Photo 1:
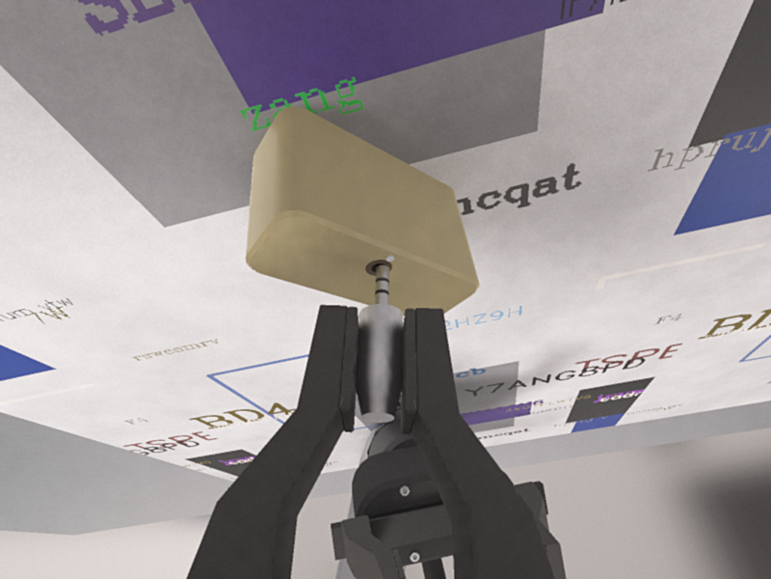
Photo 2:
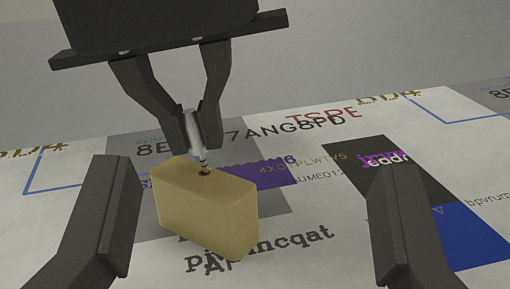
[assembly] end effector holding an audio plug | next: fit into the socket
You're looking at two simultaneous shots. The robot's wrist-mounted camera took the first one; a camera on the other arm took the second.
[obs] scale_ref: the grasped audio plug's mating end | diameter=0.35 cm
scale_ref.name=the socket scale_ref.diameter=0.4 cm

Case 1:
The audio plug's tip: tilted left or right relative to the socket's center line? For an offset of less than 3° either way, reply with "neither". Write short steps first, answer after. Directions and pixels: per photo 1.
Tip at (382, 267)
30 mm back along its center line: (379, 379)
If it were straight, that would be at (397, 378)
The difference has a component of 18.2 px left
At about 4.59 px/mm, that's 18.2 / 4.59 = 4.0 mm
Its tail end leans asin(4.0 / 30) = 8° that way, so its tip points right
Answer: right
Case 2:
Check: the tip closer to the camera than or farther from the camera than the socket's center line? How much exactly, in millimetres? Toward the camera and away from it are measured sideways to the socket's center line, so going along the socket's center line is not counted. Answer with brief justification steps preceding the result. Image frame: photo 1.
Photo 1: tip at (382, 267), socket at (378, 267)
Photo 2: tip at (206, 172), socket at (204, 172)
Let g be the gap along the axis, d the offset away from photo 1's camera, and s the offset to the right in photo 1
s ≈ 1.0 mm
In photo 1 it looks 0.1 mm out along the axis: 0.81 g + 0.59 d = 0.1
In photo 2 it looks 0.4 mm out along the axis: 0.85 g - 0.52 d - 0.05 s = 0.4
Solving: g = 0.3 mm, d = -0.3 mm
Answer: 0.3 mm closer
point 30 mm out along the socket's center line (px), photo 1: (392, 378)
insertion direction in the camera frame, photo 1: [-0.10, -0.83, 0.54]
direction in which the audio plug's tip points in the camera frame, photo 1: [0.03, -0.84, 0.55]
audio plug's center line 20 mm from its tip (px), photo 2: (197, 141)
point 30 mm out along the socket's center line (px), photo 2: (198, 125)
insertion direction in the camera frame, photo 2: [0.05, 0.88, 0.47]
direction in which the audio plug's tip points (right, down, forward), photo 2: [0.18, 0.86, 0.47]
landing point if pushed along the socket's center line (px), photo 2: (206, 172)
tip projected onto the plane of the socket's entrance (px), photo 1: (382, 266)
